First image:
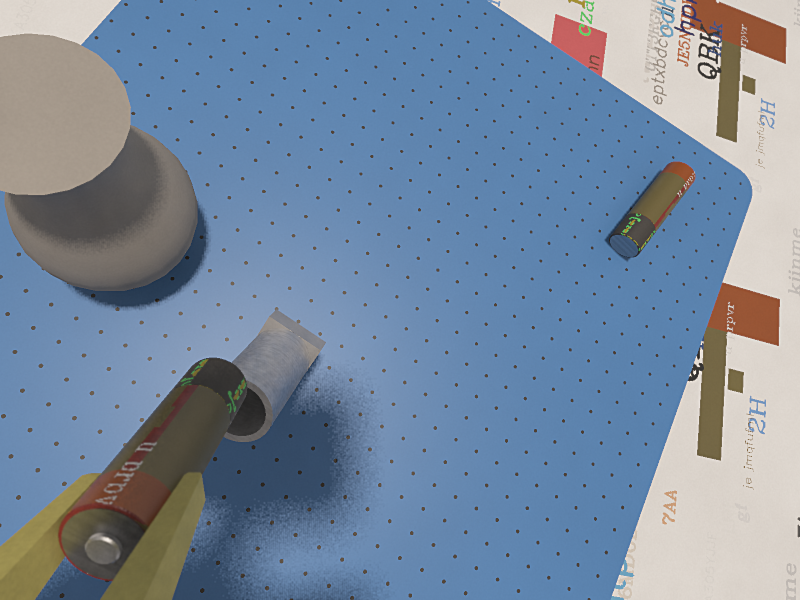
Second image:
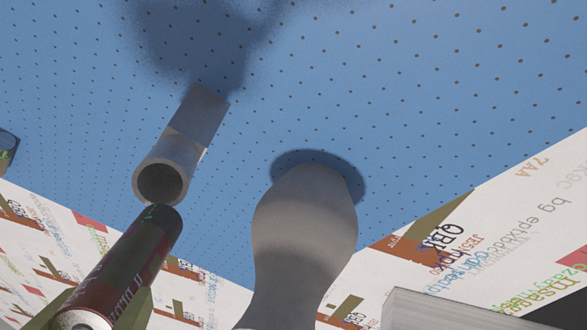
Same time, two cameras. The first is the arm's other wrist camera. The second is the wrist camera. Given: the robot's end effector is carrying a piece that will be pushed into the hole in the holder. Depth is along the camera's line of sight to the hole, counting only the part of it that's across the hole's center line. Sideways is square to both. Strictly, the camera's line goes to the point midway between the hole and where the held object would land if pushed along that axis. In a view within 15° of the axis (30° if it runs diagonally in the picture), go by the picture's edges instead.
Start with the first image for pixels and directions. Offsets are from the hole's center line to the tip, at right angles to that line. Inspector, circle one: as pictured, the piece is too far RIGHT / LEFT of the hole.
Left
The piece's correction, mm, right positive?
8 mm
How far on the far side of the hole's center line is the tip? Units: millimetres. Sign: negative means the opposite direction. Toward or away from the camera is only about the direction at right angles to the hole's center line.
-8
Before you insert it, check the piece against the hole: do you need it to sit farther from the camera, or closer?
Farther
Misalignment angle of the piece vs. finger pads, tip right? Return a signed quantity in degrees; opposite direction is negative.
0
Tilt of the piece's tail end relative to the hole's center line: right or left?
right
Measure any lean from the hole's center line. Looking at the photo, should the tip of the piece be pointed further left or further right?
It should be pointed further right.
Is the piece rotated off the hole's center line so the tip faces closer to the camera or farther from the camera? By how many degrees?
farther, 5 degrees
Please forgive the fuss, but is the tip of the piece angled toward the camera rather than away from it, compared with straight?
No
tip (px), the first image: x=217, y=384
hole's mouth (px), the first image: x=237, y=410
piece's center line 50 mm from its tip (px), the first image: x=106, y=545
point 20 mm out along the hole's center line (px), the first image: x=199, y=457
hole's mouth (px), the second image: x=160, y=184
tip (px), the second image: x=161, y=222
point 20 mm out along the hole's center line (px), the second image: x=145, y=209
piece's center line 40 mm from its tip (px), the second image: x=105, y=303
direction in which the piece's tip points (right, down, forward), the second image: [0.01, -0.32, 0.95]
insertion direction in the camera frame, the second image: [-0.11, -0.32, 0.94]
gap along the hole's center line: 7 mm
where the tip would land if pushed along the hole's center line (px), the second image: x=165, y=213
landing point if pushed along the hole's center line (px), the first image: x=229, y=371
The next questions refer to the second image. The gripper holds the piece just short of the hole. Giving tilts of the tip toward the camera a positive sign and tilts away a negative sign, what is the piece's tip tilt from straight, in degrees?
+4°
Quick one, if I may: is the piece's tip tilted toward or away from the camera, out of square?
Toward
